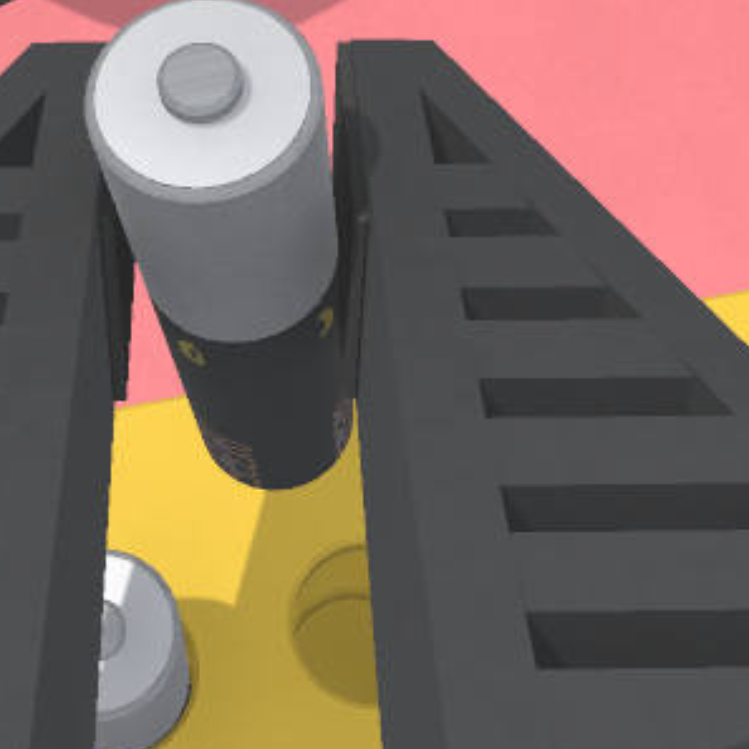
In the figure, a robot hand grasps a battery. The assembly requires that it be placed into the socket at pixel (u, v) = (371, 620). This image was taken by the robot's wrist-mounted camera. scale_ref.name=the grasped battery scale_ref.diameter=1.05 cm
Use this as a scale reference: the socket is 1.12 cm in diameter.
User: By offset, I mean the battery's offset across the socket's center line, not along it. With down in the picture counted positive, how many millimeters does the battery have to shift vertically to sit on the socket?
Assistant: 10.9 mm

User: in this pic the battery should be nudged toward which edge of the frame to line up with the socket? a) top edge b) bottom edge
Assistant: b

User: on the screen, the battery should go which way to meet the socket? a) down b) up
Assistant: a

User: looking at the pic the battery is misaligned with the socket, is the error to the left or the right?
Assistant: to the left

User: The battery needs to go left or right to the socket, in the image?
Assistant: Right

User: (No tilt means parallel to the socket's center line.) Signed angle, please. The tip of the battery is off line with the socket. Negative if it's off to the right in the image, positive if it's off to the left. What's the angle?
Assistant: -5°
